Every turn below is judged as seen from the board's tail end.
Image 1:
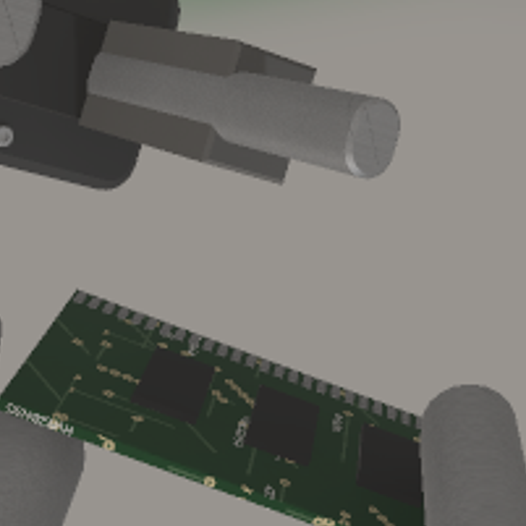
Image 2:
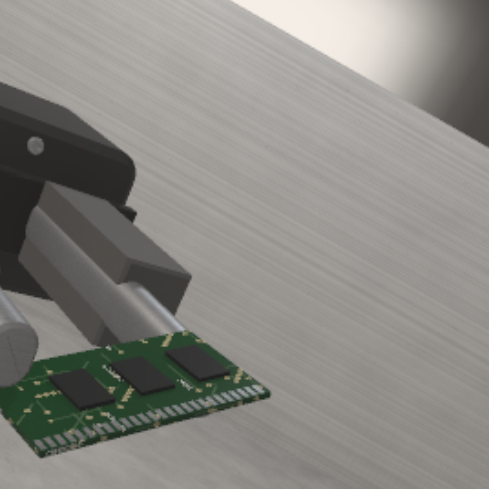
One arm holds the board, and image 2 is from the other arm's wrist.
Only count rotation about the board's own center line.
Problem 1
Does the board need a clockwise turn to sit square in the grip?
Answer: no
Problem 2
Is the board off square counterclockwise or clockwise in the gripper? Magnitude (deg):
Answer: 21° clockwise
